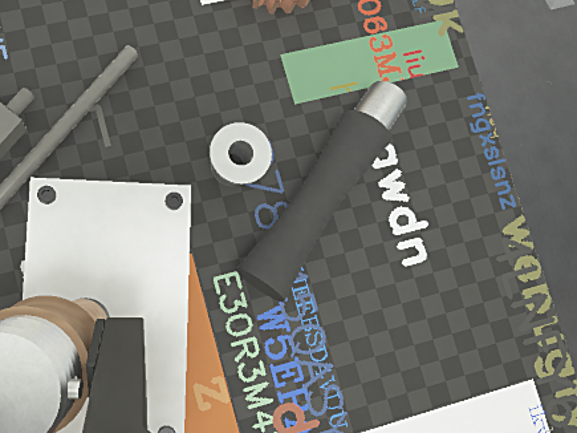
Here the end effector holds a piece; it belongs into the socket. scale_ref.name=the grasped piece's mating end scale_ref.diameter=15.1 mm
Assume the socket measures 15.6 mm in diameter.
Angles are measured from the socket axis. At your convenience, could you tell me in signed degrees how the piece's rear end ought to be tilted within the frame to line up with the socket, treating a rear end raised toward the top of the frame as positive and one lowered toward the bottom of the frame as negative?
+10°
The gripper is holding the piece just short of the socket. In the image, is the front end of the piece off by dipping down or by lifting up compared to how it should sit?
up
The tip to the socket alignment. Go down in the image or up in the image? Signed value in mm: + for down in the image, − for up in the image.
0.0
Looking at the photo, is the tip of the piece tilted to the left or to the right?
To the right.
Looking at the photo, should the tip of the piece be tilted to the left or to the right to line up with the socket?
To the left.
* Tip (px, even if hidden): (83, 324)
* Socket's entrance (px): (85, 323)
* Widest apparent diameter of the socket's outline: 52 px
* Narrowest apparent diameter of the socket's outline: 50 px
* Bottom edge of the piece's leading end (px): (83, 348)
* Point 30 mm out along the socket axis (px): (76, 326)
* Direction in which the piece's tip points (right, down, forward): [0.06, -0.04, 1.00]
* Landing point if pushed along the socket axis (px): (85, 323)
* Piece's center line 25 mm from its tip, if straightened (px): (75, 326)
